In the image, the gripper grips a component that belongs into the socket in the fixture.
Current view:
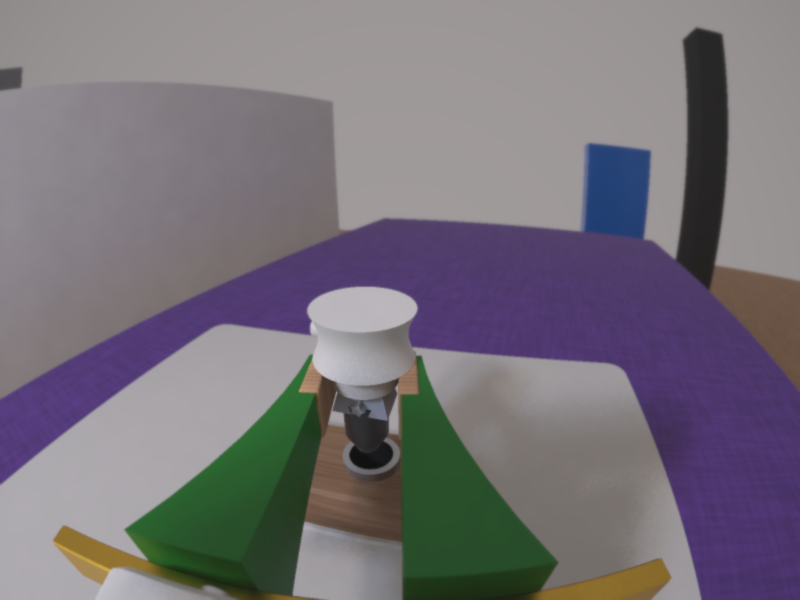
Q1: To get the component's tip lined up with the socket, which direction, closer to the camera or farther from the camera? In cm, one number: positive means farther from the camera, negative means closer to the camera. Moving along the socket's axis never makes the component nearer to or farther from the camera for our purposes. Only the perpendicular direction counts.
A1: +0.64
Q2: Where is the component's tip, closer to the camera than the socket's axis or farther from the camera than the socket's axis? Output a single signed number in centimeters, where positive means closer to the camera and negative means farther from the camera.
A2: +0.64
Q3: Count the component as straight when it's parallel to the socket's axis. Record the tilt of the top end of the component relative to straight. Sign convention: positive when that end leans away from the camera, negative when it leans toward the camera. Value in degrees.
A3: -2°
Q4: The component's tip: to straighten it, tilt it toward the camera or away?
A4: Toward, by 2°.
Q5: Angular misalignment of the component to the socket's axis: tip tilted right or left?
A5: left
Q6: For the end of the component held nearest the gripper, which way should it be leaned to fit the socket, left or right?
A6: left
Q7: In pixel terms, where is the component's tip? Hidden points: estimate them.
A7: x=367, y=445
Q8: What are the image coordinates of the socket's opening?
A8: x=371, y=453
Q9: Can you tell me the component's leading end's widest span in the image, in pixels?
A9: 20 px
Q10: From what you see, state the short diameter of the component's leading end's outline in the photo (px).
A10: 14 px
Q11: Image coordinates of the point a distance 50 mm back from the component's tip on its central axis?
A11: x=363, y=335
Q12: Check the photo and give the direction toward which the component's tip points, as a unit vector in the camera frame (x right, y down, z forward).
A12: [-0.02, 0.92, 0.39]
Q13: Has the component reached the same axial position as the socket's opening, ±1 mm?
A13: no
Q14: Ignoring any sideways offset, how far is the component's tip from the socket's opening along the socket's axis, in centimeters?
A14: 1.12 cm
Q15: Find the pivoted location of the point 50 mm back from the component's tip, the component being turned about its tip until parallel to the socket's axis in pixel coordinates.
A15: x=356, y=333
